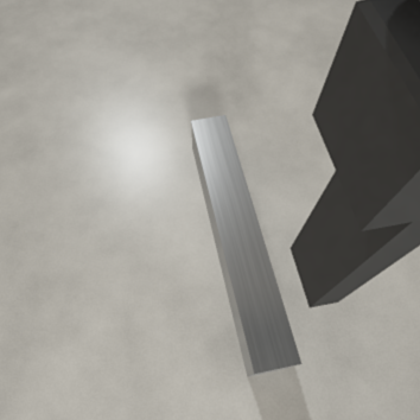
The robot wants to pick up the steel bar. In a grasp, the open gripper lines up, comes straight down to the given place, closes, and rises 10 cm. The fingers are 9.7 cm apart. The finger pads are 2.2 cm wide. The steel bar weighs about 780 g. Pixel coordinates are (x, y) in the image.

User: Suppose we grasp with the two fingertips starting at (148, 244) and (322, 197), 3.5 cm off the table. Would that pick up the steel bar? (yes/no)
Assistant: no
